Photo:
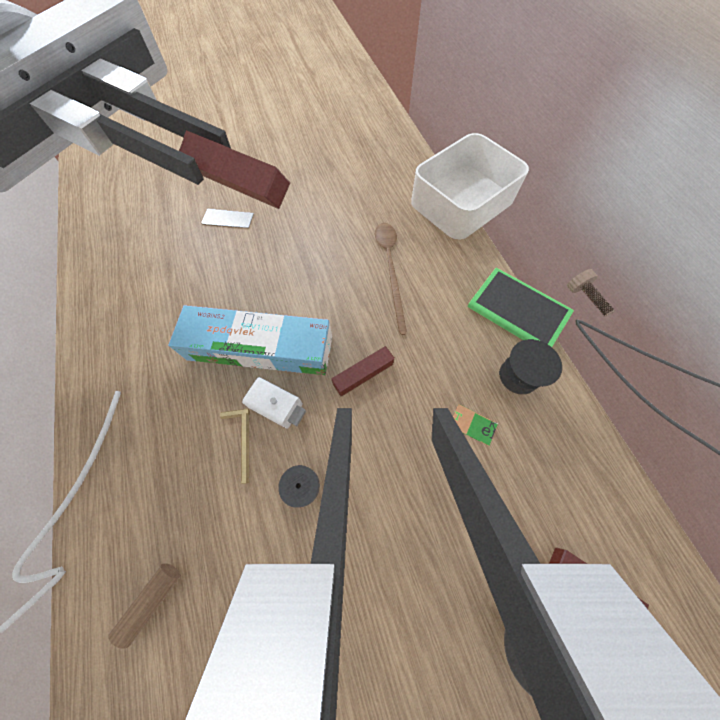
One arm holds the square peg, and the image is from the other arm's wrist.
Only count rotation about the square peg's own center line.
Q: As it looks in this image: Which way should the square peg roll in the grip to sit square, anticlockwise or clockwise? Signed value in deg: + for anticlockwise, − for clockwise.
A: -28
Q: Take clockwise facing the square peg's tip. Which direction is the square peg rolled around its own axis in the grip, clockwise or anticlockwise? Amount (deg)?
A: anticlockwise, 28 deg
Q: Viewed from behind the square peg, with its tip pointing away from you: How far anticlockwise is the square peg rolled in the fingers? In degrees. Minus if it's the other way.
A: -28
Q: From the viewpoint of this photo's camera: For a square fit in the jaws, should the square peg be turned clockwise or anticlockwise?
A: clockwise
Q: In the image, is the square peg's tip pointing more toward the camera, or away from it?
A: toward
